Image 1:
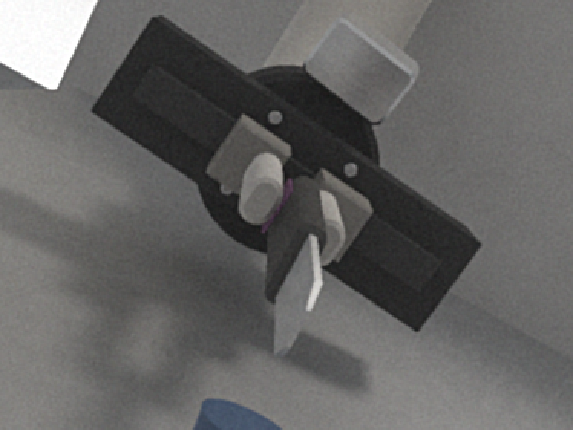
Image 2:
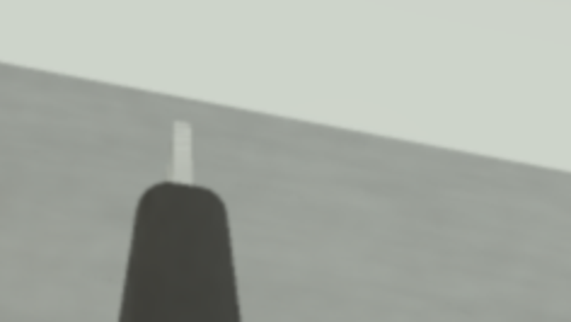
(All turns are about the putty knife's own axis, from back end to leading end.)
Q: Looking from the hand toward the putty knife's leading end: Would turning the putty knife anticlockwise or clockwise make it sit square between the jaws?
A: Anticlockwise
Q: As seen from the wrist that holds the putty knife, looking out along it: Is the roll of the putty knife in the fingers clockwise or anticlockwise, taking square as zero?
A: Clockwise
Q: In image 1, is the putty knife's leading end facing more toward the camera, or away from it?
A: Toward
